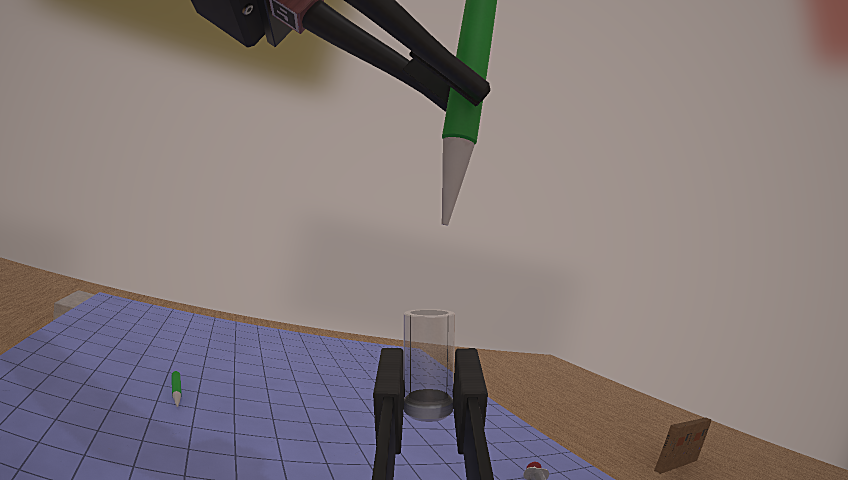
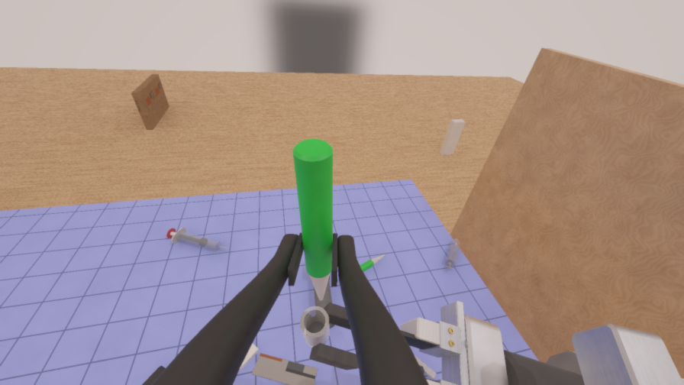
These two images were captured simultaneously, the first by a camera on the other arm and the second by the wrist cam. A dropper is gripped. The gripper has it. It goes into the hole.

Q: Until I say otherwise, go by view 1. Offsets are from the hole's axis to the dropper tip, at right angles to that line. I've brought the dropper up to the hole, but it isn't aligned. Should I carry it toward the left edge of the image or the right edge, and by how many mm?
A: The left edge, 4.9 mm
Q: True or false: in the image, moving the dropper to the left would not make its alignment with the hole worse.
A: True
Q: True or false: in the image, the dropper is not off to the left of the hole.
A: True
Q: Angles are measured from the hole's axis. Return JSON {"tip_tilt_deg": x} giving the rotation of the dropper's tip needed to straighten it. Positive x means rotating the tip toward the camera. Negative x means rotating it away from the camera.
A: {"tip_tilt_deg": -3}
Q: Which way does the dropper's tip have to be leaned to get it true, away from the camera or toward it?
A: Away
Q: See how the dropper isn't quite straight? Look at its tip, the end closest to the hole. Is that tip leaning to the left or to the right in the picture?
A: Left
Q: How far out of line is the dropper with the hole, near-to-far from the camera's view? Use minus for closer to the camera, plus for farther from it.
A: -3.3 mm
